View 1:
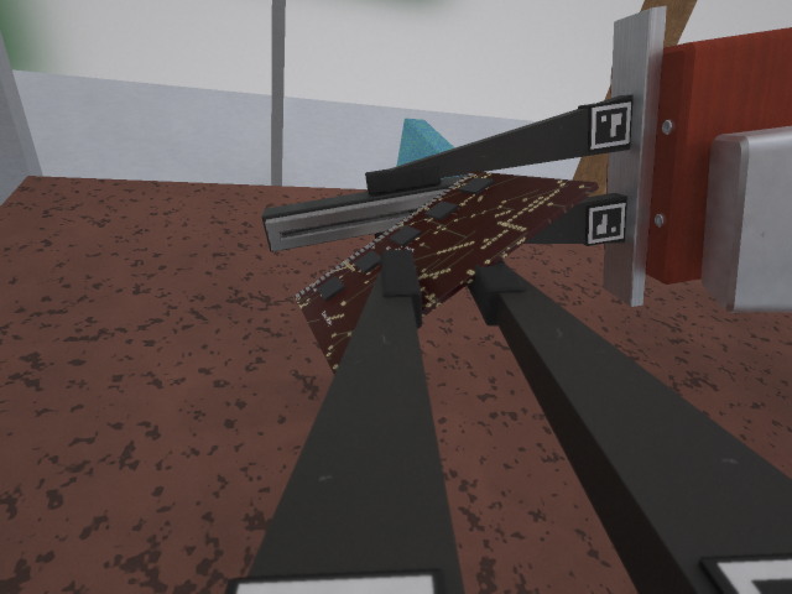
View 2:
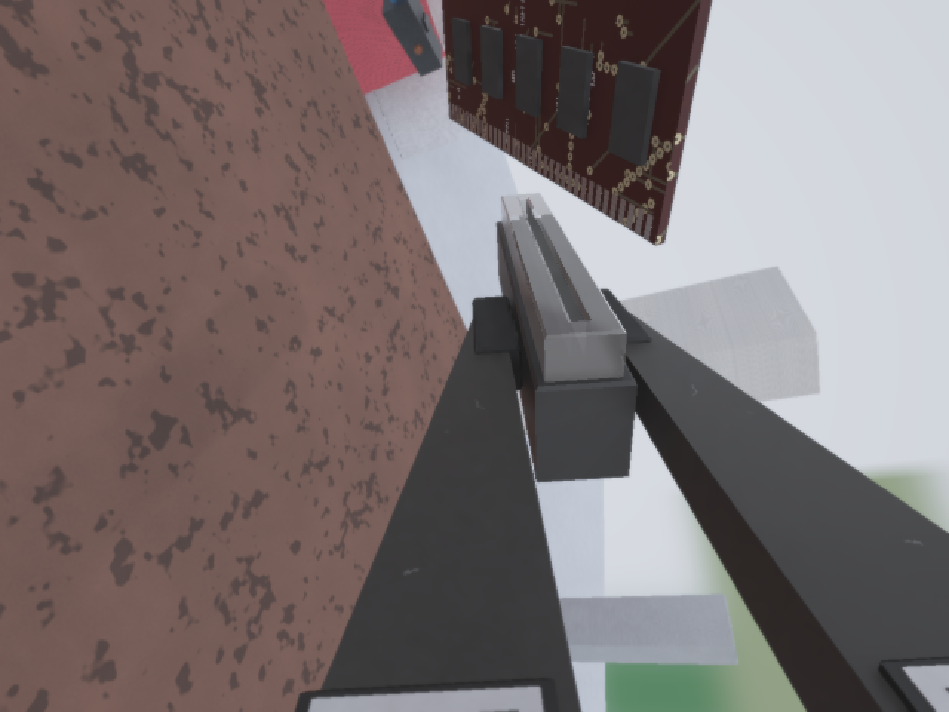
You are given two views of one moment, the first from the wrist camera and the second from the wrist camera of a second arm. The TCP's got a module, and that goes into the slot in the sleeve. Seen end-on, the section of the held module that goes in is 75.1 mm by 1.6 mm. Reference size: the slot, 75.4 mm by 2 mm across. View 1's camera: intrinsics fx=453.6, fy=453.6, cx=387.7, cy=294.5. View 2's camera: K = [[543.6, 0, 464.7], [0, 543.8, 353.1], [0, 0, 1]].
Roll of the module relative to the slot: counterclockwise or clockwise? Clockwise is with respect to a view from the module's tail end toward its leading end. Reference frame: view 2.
Counterclockwise
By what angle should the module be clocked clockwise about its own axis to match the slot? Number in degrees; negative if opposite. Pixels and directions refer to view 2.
22.5
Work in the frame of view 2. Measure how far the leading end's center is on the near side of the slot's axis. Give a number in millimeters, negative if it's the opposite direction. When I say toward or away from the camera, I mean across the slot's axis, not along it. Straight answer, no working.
-1
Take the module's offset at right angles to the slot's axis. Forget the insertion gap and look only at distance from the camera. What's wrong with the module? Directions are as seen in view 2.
Too far from the camera.
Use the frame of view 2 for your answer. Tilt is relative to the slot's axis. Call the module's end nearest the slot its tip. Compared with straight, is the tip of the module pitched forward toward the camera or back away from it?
The tip is pitched back away from the camera.
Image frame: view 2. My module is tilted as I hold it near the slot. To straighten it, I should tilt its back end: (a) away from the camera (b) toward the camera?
a
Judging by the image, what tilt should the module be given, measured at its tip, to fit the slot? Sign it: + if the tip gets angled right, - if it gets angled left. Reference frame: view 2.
2.4°
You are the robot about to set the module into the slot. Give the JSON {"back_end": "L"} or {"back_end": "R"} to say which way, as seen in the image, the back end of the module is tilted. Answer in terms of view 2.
{"back_end": "R"}
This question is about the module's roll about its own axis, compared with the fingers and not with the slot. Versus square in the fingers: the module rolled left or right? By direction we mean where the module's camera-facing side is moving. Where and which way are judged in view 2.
Right
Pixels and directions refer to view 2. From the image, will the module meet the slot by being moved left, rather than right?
No
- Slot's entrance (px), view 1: (383, 218)
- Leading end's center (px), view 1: (386, 233)
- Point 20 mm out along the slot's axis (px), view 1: (393, 229)
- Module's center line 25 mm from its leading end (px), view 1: (414, 248)
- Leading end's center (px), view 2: (528, 165)
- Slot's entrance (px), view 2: (542, 239)
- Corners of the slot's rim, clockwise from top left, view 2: (519, 199), (526, 198), (584, 315), (570, 316)
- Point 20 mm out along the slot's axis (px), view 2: (541, 132)
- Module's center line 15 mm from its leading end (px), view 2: (530, 77)
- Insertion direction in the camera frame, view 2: [0.07, 0.88, 0.47]
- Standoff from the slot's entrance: 14 mm
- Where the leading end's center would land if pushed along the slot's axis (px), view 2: (529, 238)
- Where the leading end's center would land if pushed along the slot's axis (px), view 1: (379, 225)
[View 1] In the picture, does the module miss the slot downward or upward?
It misses downward in the picture.
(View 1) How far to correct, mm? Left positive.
-1 mm
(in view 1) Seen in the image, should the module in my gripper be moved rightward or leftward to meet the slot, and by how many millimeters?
Rightward, 1 mm
